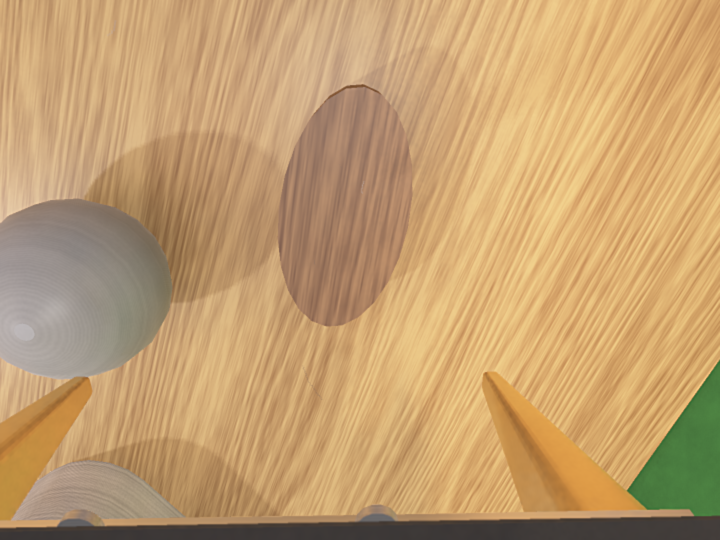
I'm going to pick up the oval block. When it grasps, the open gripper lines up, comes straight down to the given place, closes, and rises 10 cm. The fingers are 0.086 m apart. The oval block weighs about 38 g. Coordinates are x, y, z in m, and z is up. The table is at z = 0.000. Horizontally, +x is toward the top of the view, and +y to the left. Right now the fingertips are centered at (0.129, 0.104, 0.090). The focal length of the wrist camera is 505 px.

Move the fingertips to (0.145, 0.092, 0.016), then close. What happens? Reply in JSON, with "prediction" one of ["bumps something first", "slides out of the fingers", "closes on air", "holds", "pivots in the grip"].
{"prediction": "holds"}

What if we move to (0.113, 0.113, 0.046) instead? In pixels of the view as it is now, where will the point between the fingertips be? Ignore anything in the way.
(276, 342)

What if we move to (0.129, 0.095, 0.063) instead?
(329, 322)

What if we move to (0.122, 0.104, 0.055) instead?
(303, 333)

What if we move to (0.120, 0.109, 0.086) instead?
(268, 405)

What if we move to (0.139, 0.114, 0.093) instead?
(234, 352)

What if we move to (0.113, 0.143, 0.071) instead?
(150, 392)
